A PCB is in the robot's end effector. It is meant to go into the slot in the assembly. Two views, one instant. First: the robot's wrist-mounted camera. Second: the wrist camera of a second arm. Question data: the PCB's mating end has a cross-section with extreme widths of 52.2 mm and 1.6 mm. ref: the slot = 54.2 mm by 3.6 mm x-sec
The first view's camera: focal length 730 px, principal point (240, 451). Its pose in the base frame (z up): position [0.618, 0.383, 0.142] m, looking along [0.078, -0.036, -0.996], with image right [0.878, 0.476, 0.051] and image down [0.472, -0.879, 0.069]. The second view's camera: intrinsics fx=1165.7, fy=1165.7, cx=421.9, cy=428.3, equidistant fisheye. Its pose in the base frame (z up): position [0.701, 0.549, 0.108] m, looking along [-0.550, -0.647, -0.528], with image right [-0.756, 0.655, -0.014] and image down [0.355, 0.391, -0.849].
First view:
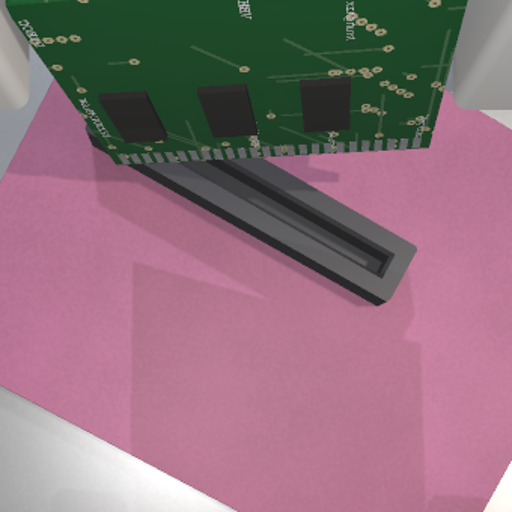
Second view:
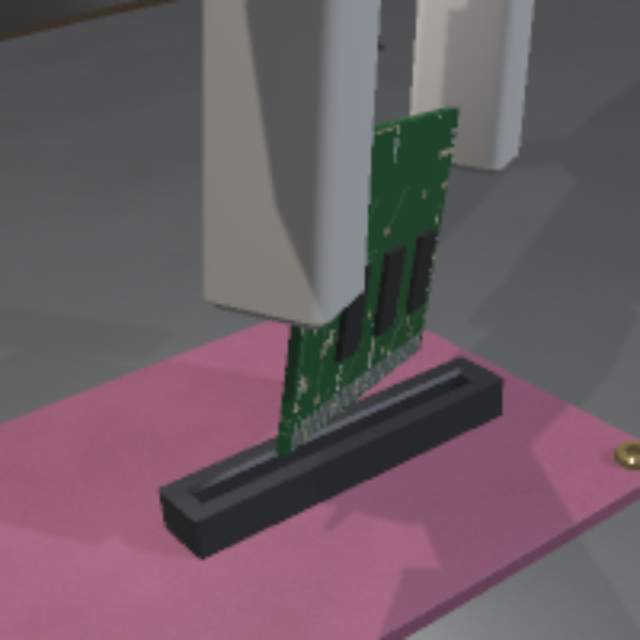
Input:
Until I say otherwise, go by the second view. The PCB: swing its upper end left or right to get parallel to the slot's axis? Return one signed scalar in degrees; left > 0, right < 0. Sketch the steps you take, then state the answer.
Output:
Bottom at (356, 395)
30 mm back along its center line: (384, 206)
If it were straight, that would be at (348, 212)
The difference has a component of 37.3 px right
At about 7.0 px/mm, that's 37.3 / 7.0 = 5.3 mm
Its upper end leans asin(5.3 / 30) = 10° that way, so its bottom points left
So: 10
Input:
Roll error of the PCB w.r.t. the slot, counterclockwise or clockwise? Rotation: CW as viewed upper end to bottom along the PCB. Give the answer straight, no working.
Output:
counterclockwise
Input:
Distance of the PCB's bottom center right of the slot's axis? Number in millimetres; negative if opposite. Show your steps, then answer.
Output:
Bottom at (356, 395), slot at (341, 430)
Gap along the axis ≈ 8.1 mm
Pushed straight in, it lands at (358, 440)
Its miss has a component of 16.8 px right
Scale that way ≈ 6.33 px/mm
Offset = 16.8 / 6.33 = 2.7 mm
So: 2.7
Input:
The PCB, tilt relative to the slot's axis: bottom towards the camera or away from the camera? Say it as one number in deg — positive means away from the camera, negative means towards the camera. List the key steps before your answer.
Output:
If it were straight, the PCB would be seen about 60° from end-on
It's seen about 67° from end-on
Its upper end leans 67 - 60 = 7° away from the camera, so its bottom points towards the camera
So: -7
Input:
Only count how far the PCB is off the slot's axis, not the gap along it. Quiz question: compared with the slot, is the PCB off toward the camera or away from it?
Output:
Toward it
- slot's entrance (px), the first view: (254, 189)
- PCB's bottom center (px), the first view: (268, 152)
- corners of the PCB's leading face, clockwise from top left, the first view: (120, 156), (424, 139), (424, 148), (120, 165)
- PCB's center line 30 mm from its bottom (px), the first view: (244, 46)
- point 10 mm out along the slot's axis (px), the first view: (258, 172)
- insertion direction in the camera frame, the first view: [-0.05, -0.07, 1.00]
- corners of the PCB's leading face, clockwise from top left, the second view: (277, 452), (410, 349), (418, 351), (288, 455)
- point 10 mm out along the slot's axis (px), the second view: (338, 375)
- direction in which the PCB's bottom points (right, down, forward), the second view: [-0.15, 0.90, 0.40]
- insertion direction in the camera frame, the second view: [0.01, 0.85, 0.53]
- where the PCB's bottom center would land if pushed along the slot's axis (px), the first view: (264, 168)
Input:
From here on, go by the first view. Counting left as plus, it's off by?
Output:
-0.8 mm
